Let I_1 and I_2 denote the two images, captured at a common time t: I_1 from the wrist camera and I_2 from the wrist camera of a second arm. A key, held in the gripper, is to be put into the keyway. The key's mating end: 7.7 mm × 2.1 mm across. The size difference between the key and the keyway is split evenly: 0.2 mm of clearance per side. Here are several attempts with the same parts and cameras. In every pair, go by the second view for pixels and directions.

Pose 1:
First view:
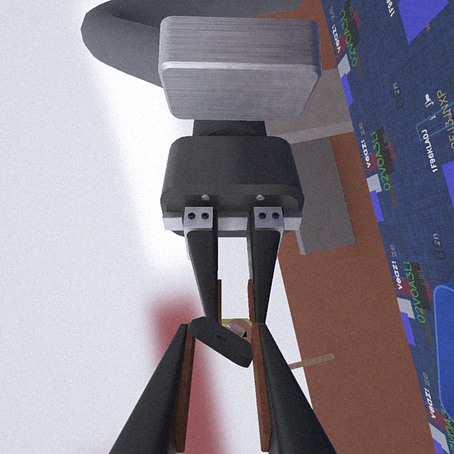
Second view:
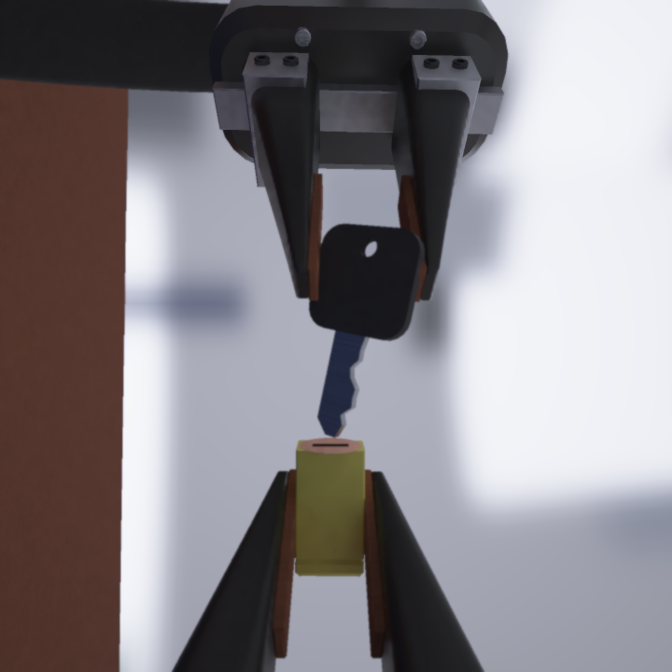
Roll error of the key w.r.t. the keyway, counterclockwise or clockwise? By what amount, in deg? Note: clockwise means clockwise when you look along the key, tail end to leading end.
30° clockwise
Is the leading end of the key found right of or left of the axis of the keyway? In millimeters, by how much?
0.3 mm right
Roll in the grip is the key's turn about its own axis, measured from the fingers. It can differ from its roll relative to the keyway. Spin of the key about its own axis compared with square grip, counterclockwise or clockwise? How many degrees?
29° clockwise
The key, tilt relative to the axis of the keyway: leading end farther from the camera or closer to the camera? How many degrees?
0°
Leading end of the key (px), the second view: (331, 435)
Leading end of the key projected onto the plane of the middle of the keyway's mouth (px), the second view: (331, 449)
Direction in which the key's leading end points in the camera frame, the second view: [-0.20, 0.98, 0.02]

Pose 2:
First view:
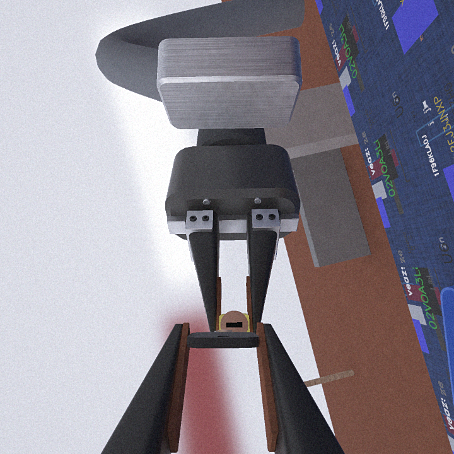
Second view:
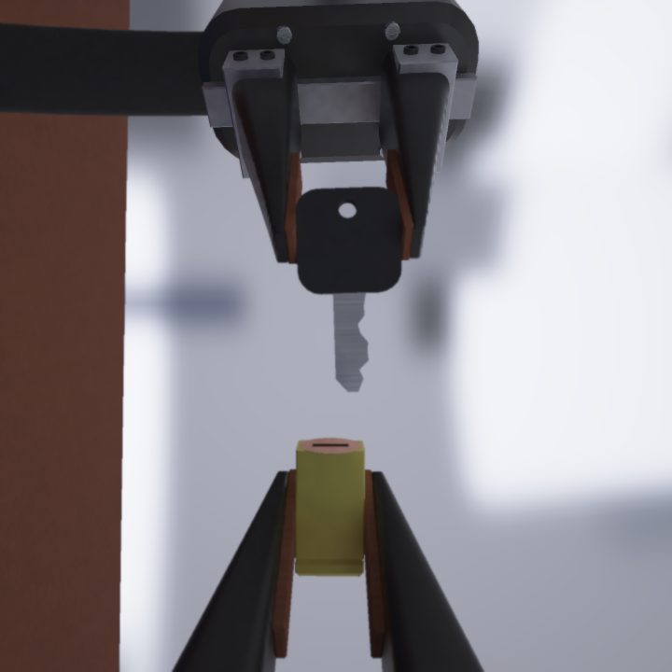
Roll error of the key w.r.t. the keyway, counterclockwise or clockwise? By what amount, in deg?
1° clockwise
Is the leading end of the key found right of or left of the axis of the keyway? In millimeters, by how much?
5.0 mm right
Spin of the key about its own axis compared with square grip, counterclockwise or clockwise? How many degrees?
0°
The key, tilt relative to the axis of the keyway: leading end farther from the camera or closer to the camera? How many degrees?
1° farther
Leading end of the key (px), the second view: (353, 391)
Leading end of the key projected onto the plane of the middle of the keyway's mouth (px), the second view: (352, 443)
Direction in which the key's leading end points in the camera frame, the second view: [0.03, 1.00, 0.03]

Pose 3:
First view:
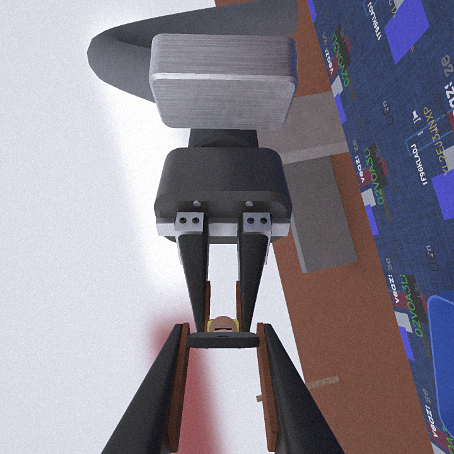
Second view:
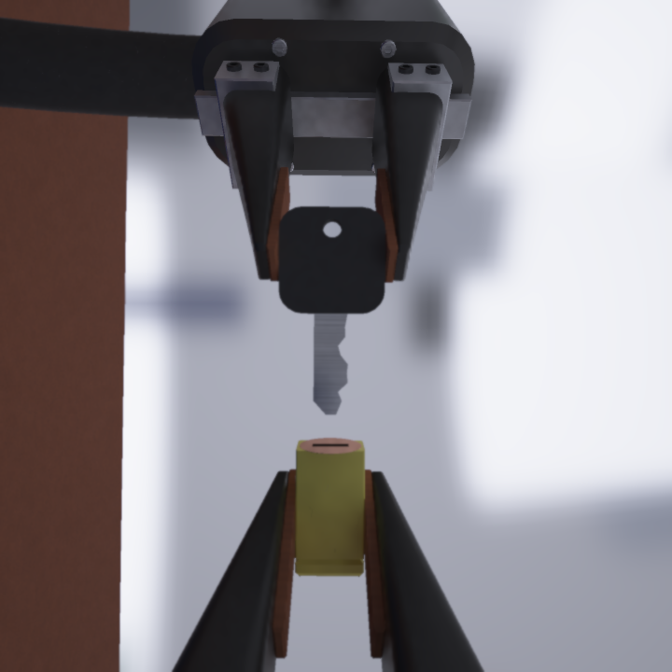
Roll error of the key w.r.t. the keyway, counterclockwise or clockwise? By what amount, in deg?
0°
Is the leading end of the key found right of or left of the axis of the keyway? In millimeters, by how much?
0.0 mm
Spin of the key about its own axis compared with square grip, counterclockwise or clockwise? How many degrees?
0°
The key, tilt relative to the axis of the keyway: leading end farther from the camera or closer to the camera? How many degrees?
0°
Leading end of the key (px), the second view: (330, 413)
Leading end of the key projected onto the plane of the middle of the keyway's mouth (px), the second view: (330, 445)
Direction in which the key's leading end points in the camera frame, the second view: [-0.01, 1.00, 0.01]

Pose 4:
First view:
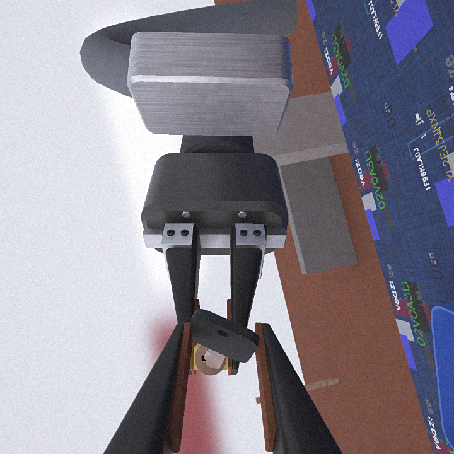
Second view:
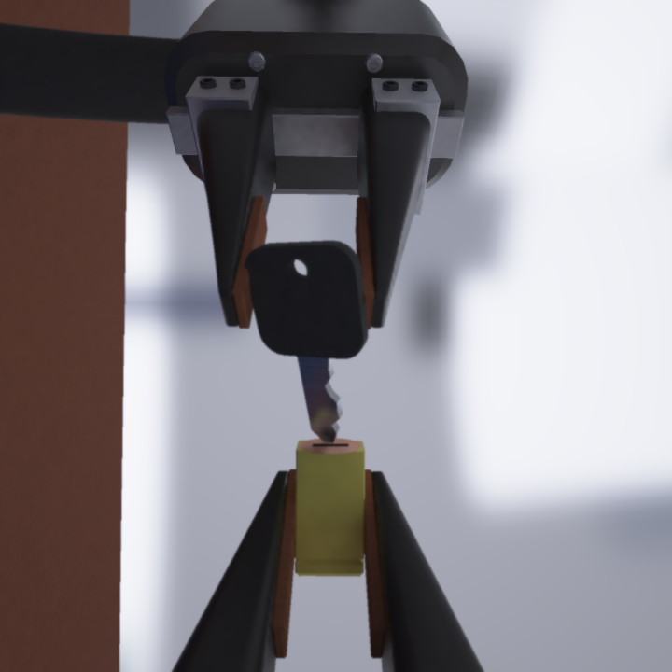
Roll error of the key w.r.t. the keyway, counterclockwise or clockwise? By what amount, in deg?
24° clockwise
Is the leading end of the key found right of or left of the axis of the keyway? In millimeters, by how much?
0.1 mm left
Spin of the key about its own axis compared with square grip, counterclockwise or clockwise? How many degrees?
22° clockwise
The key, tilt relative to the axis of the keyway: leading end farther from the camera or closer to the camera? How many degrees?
24° farther
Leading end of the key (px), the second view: (330, 439)
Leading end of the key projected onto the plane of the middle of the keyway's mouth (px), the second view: (330, 442)
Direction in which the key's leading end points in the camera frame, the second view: [0.13, 0.90, 0.42]
